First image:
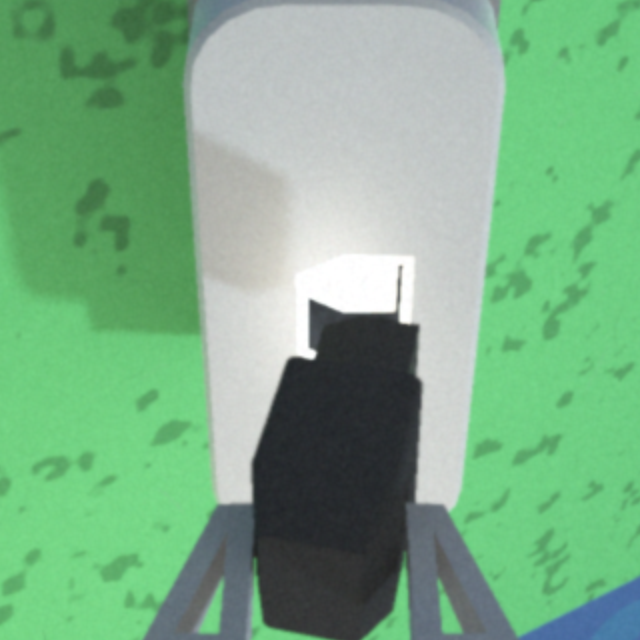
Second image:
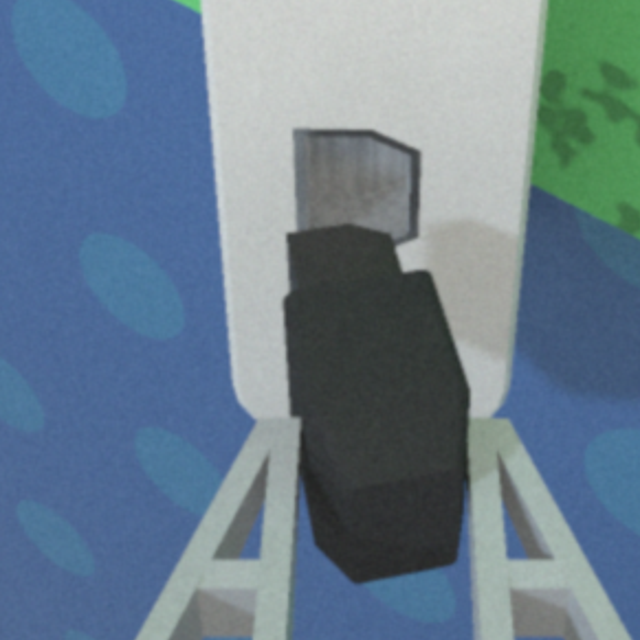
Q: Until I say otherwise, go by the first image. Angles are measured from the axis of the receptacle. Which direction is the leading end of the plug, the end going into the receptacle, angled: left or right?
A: right
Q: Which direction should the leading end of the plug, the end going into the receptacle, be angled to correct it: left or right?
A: left
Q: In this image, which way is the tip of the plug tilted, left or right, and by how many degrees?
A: Right, 12 degrees
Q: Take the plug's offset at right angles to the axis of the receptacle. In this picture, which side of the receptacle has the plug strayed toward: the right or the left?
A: It has strayed toward the right.
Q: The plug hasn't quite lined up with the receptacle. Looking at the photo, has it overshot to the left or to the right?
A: It has overshot to the right.
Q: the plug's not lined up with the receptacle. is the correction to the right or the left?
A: to the left
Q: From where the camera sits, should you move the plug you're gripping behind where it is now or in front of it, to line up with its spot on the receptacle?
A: Behind
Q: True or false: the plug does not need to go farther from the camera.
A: False
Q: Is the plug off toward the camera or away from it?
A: toward
